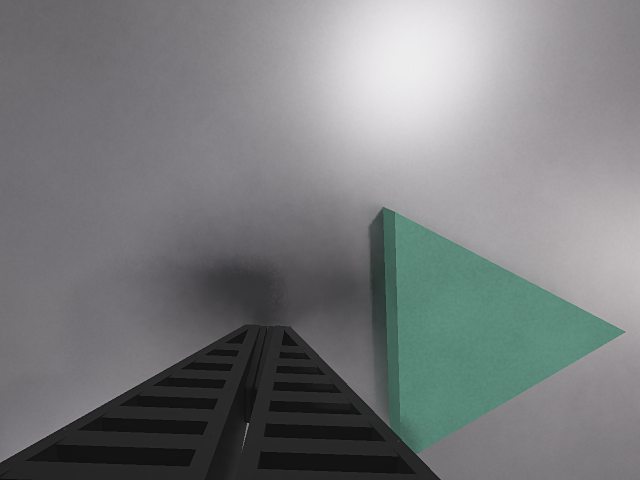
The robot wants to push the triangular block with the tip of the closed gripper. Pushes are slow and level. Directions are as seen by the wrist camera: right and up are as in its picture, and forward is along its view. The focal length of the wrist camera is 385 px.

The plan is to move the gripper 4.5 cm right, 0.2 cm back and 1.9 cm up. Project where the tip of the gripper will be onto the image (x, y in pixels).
(442, 267)

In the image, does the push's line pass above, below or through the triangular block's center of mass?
Above it

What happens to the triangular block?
It slides, and turns clockwise by about 30° (seen from above).
